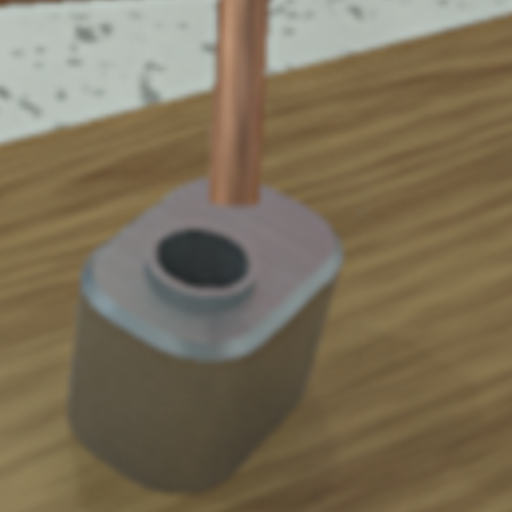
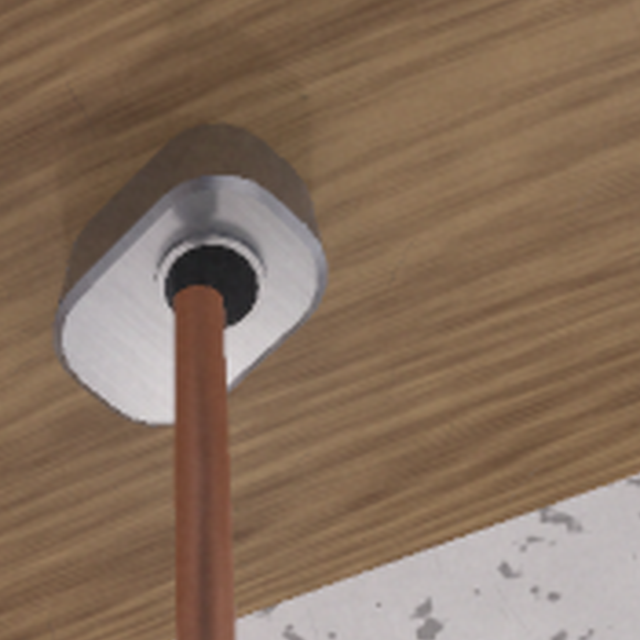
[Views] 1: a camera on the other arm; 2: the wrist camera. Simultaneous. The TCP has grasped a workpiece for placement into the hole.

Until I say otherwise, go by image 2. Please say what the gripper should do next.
Swing the workpiece's rear end 24° nearer to the camera, pivoting on its tip. Shift the workpiece 3.6 mm further from the camera. Then guide it straight in.
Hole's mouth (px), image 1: [202, 258]
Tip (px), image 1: [233, 201]
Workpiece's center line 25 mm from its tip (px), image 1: [242, 34]
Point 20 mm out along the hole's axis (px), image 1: [221, 156]
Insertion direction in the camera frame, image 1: [-0.04, 0.79, 0.61]
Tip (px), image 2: [198, 302]
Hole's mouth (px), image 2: [211, 288]
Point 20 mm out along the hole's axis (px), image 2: [212, 339]
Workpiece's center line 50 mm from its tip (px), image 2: [205, 592]
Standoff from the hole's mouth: 14.4 mm
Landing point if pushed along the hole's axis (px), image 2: [198, 267]
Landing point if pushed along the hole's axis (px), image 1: [219, 273]
